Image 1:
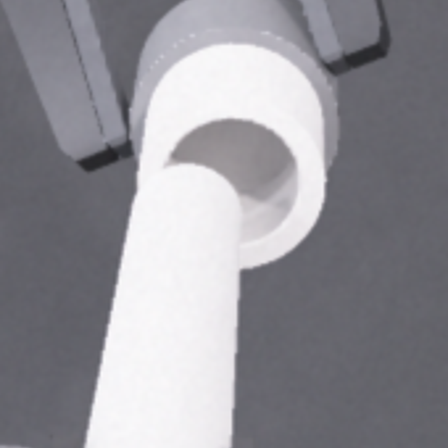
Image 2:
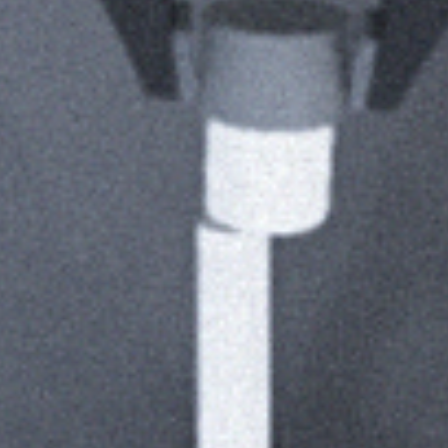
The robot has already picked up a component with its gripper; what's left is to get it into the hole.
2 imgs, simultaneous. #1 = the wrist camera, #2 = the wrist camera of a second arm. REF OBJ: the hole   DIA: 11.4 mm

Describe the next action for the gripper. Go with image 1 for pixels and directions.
Swing the component's rear end 6° farther from the camera, pivoting on its leading end. Move the component 3 mm right and 2 mm closer to the camera. Then guide it straight in.
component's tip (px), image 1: (187, 217)
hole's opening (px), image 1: (231, 183)
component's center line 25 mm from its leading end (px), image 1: (175, 310)
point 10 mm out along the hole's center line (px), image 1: (229, 228)
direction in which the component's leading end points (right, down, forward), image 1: [-0.08, -0.22, 0.97]
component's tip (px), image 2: (233, 222)
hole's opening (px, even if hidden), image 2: (265, 207)
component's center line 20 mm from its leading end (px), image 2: (233, 363)
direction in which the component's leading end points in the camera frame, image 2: [-0.01, -0.97, -0.22]
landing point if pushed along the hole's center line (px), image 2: (233, 203)
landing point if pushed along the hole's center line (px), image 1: (188, 205)

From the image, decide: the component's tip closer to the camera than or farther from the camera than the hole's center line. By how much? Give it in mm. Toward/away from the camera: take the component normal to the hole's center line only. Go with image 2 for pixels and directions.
1 mm farther
